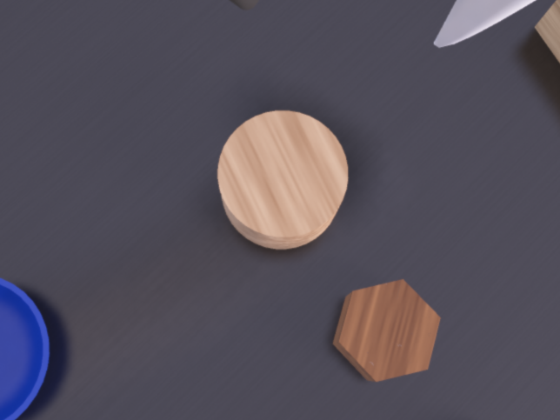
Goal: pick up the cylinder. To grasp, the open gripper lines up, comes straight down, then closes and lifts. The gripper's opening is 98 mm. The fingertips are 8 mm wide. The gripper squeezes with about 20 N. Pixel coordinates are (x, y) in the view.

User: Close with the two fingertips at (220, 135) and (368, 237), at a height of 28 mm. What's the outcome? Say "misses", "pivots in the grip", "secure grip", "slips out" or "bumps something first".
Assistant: secure grip
